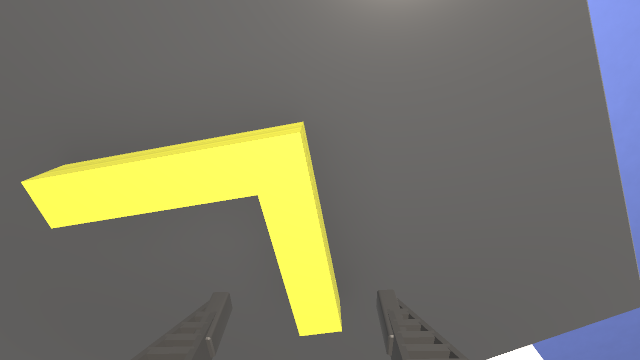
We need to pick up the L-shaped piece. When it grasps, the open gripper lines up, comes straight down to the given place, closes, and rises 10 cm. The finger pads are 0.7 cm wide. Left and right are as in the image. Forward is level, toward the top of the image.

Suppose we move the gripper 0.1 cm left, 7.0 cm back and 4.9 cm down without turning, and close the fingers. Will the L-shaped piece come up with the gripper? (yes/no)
no

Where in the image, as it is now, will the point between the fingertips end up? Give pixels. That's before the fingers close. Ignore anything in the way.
(308, 319)

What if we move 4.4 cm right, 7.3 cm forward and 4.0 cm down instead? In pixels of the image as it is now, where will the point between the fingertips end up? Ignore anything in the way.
(403, 107)

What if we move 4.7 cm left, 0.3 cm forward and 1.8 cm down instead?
(208, 265)

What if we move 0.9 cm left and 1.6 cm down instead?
(286, 272)

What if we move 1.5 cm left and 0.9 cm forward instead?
(267, 282)

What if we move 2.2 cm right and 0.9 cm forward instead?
(356, 282)

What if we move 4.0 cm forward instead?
(301, 216)

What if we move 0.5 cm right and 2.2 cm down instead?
(315, 264)
